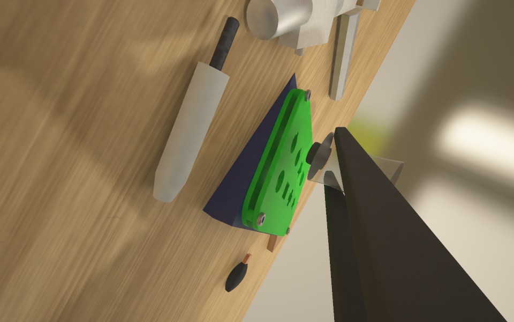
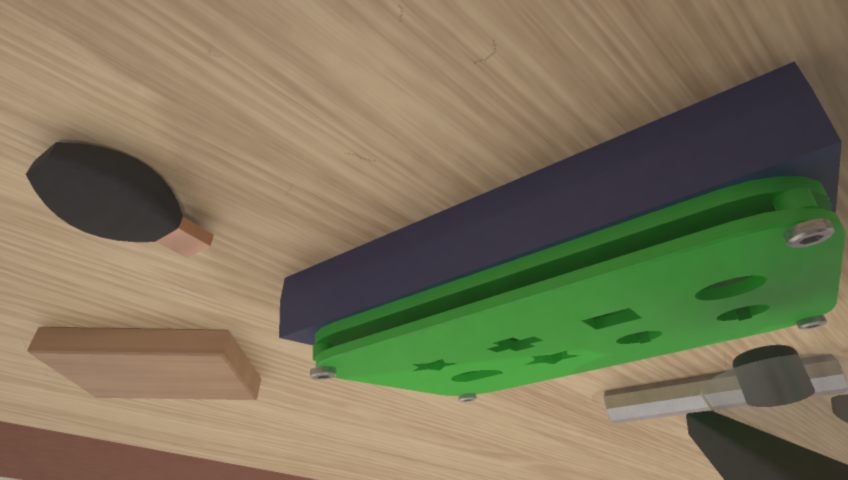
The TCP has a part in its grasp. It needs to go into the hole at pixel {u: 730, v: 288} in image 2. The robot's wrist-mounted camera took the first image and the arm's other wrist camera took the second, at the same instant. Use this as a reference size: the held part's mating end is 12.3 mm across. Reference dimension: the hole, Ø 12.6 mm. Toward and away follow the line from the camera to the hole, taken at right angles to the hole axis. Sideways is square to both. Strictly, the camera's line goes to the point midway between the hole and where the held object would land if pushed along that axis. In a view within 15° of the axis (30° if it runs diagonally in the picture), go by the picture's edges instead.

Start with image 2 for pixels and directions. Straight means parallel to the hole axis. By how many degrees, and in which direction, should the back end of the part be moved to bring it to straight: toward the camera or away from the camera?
11.2°, away from the camera

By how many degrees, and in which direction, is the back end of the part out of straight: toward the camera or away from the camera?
11.2°, toward the camera

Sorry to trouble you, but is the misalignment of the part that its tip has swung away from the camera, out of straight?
Yes

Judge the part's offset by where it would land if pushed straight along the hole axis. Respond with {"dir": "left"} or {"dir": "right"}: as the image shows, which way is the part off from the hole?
{"dir": "right"}

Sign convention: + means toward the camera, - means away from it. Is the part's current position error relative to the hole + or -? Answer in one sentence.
The error is -.
